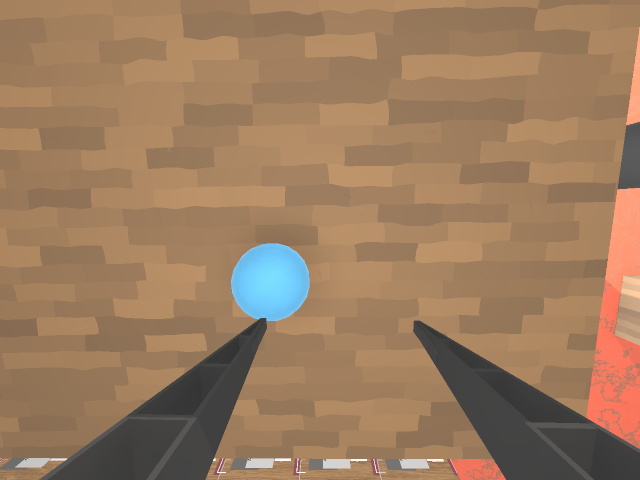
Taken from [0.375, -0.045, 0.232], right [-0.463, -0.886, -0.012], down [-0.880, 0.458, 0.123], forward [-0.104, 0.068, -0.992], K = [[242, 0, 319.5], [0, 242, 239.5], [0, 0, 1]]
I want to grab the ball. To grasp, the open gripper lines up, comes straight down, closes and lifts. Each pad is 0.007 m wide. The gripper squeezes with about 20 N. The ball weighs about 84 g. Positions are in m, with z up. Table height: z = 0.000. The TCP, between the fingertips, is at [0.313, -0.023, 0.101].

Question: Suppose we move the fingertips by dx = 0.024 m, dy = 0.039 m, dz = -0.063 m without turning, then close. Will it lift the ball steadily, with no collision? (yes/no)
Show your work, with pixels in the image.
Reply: Open fingertips: [228, 284] and [328, 285]
Their height above the table: 0.038 m
Way in: clear.
The fingers overlap it by 0.026 m from their tips.
Width at the pads: 0.062 m
Once gripped, the pads press on it about 10° from head-on.
Weight: about 84 g
Center of mass: [271, 281], 0.002 m horizontally from the middle of where it's gripped
The pads can hold that.
Answer: yes

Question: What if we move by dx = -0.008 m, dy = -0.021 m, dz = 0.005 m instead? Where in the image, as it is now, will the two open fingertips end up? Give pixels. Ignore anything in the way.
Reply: [305, 323] and [458, 326]

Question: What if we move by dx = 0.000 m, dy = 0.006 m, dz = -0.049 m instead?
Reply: [274, 297] and [382, 298]

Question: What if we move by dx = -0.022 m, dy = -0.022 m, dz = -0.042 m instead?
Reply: [320, 309] and [432, 311]

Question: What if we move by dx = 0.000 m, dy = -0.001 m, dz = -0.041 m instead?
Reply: [280, 297] and [393, 298]
